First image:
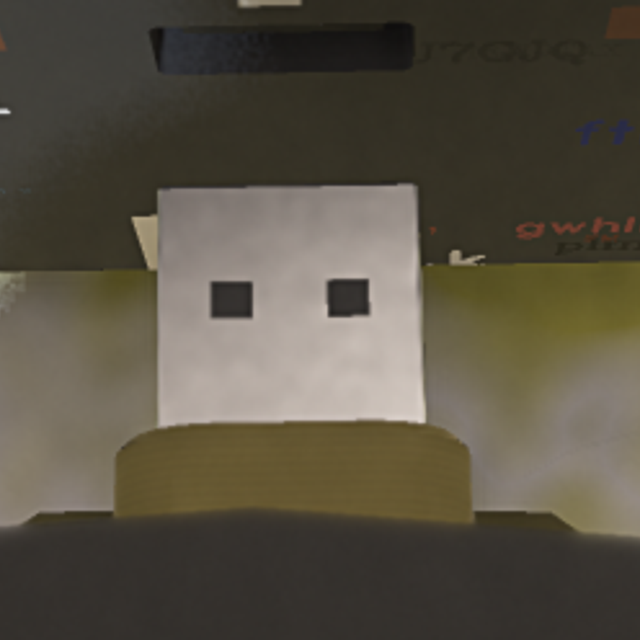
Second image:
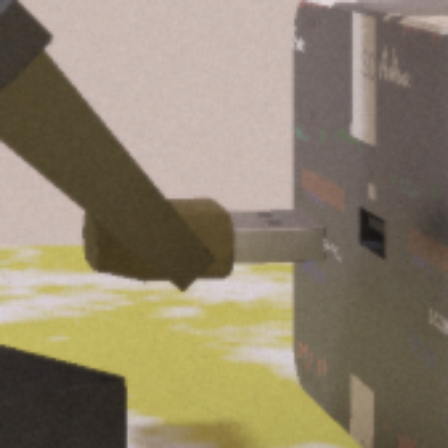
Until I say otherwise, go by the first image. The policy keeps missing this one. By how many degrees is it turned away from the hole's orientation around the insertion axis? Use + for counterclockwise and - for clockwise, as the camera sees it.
-1.9°
